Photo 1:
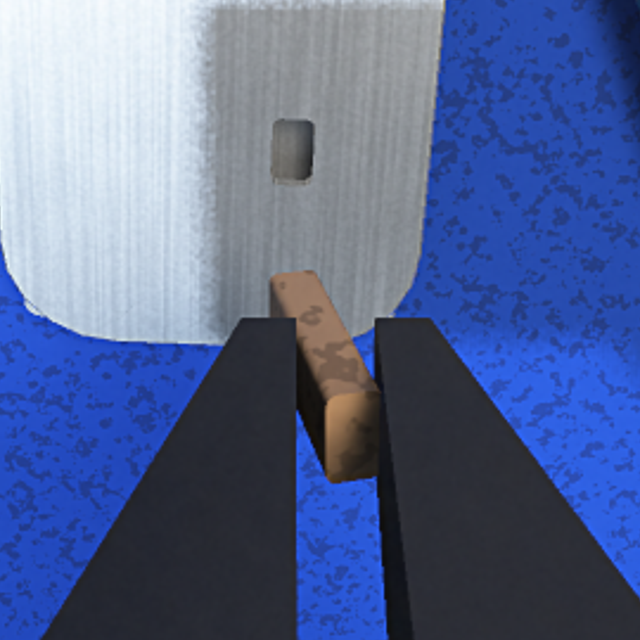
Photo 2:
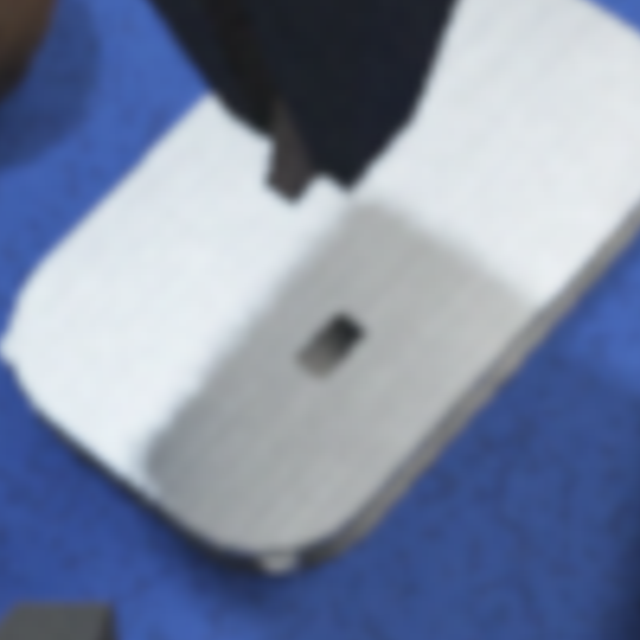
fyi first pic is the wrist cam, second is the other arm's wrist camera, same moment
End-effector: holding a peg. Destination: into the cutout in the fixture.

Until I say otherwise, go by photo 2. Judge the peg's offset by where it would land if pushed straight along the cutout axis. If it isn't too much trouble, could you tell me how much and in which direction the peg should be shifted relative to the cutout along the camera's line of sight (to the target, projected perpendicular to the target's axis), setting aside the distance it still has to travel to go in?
1 mm toward the camera
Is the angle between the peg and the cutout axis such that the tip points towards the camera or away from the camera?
Away
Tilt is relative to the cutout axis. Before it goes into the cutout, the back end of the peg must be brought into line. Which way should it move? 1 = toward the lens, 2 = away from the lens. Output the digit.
2
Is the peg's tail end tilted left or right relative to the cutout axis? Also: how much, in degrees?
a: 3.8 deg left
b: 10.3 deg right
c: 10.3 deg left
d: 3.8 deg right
b
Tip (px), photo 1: (293, 311)
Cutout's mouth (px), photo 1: (292, 152)
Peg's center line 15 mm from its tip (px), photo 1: (327, 381)
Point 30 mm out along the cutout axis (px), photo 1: (292, 257)
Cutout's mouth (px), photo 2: (330, 345)
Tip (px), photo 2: (301, 169)
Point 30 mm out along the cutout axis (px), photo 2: (304, 244)
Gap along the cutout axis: 46 mm
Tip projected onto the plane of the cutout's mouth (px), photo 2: (341, 334)
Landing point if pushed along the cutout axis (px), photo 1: (293, 138)
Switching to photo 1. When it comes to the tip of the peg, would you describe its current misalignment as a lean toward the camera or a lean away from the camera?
Away
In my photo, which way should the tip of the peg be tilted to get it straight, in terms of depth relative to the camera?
Toward the camera
